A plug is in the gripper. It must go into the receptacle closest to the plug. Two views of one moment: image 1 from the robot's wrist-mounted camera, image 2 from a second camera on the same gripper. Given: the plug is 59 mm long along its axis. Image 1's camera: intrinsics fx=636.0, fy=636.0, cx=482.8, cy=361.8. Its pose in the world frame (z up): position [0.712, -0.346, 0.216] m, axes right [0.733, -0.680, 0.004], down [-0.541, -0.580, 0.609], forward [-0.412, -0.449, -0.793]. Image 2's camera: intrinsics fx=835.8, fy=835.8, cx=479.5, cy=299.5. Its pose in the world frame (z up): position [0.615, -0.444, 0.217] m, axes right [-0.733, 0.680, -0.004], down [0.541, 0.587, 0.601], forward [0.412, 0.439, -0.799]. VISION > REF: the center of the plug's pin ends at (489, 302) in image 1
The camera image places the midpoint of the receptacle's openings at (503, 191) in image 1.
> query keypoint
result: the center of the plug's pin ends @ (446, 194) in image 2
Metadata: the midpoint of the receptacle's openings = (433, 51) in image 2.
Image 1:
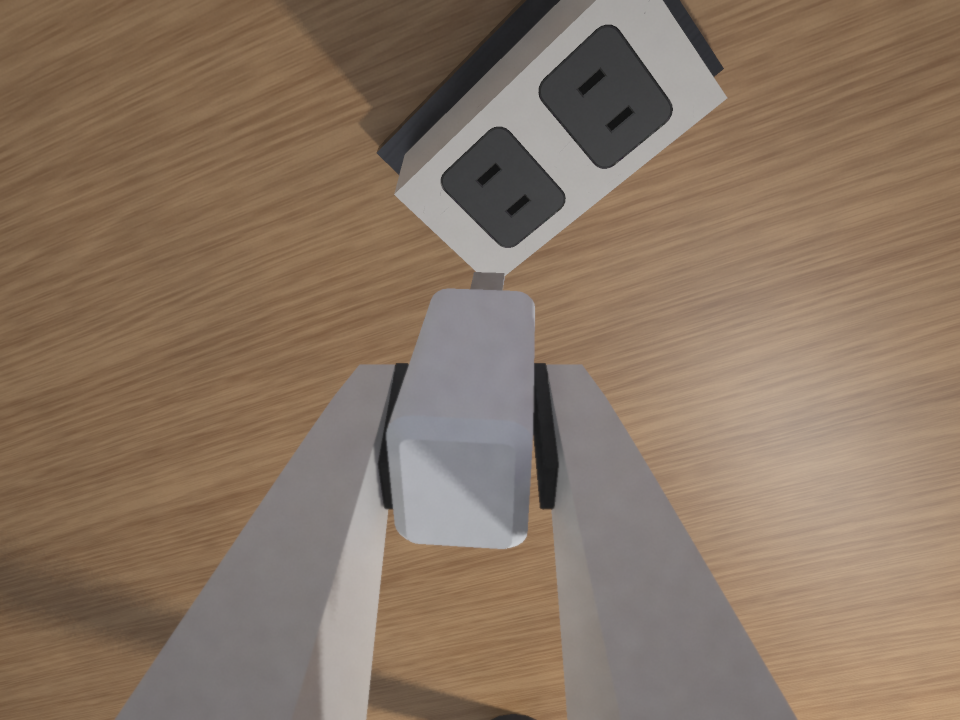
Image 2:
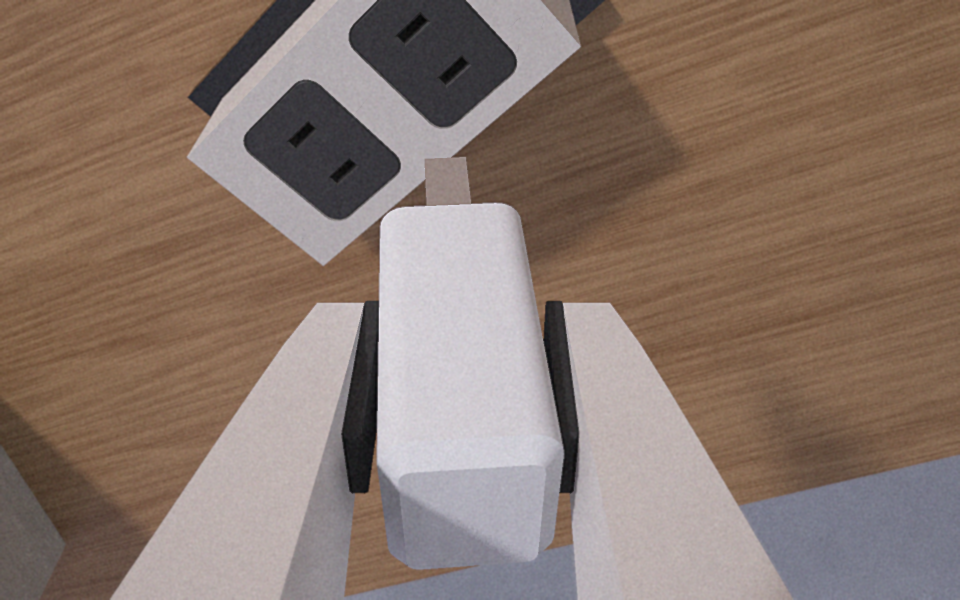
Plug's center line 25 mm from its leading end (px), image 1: (479, 364)
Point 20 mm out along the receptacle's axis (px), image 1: (505, 220)
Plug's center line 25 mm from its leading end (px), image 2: (454, 302)
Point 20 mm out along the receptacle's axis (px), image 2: (428, 88)
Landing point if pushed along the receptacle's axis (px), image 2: (456, 53)
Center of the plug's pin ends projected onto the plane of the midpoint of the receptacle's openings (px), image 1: (486, 189)
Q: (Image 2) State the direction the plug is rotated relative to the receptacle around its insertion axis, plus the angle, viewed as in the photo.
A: clockwise, 42.9°
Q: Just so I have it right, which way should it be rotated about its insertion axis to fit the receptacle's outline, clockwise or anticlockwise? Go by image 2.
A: Anticlockwise
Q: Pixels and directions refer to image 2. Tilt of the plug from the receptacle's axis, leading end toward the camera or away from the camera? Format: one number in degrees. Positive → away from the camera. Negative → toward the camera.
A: -5.5
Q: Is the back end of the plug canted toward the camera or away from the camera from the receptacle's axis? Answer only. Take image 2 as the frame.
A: Away
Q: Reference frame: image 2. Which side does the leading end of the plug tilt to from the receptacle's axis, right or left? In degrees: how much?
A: 5.4° left
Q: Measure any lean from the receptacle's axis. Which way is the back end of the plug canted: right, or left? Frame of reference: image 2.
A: It's canted right.
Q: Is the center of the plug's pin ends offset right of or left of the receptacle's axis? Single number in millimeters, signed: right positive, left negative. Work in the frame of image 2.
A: 4.9
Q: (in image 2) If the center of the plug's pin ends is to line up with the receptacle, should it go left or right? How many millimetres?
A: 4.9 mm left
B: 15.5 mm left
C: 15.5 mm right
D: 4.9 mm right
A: A
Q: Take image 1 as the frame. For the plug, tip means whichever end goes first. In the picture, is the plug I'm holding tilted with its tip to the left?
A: No
